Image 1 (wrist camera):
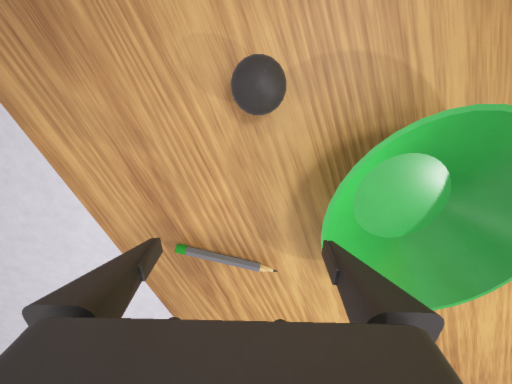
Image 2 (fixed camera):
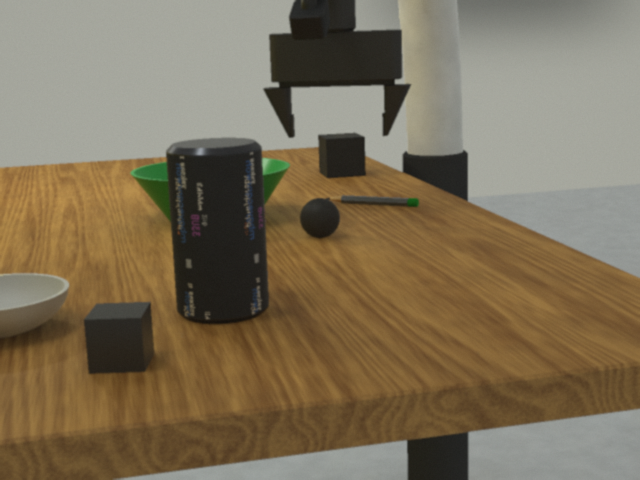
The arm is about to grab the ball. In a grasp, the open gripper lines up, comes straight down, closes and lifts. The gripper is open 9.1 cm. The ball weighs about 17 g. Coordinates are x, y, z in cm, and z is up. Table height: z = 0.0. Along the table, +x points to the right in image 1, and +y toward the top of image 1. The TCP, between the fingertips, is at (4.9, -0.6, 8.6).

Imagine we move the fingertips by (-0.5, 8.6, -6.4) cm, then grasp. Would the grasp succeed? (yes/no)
yes

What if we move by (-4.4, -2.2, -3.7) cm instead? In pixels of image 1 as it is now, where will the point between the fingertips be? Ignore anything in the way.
(188, 237)

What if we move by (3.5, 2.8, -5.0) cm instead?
(295, 170)
